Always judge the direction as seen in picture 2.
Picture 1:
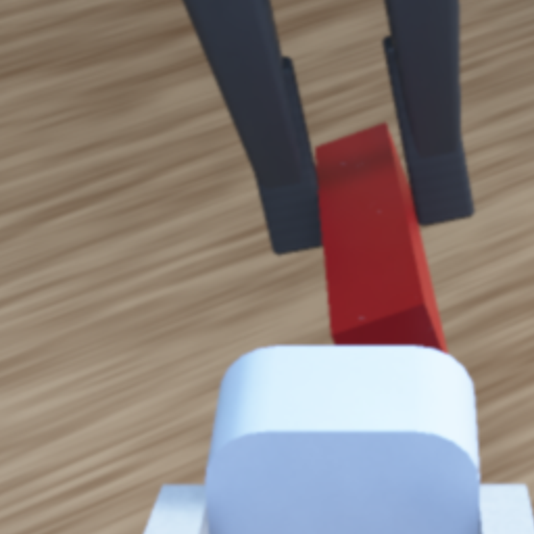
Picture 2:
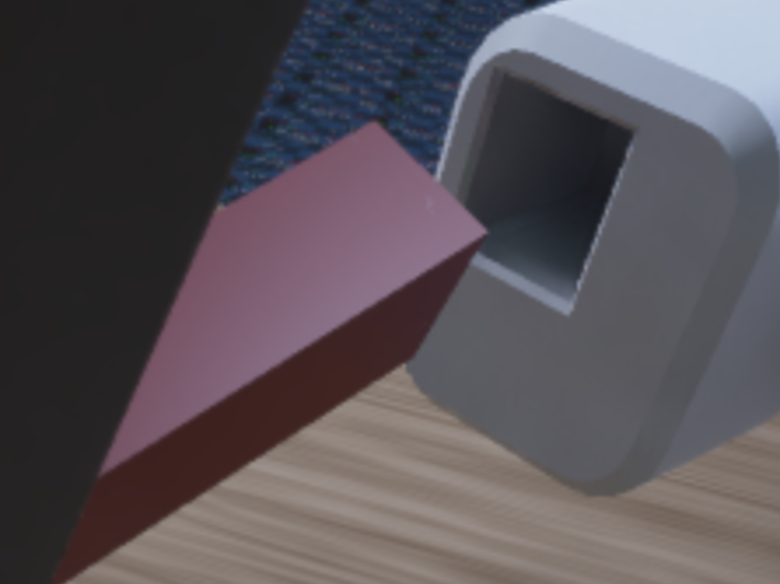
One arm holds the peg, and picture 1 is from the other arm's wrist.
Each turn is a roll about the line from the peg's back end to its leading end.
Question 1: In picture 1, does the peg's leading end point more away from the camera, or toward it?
Toward
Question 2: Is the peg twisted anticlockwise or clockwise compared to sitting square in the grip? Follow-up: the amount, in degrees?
8° clockwise
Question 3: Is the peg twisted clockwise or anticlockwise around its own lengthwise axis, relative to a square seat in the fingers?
Clockwise
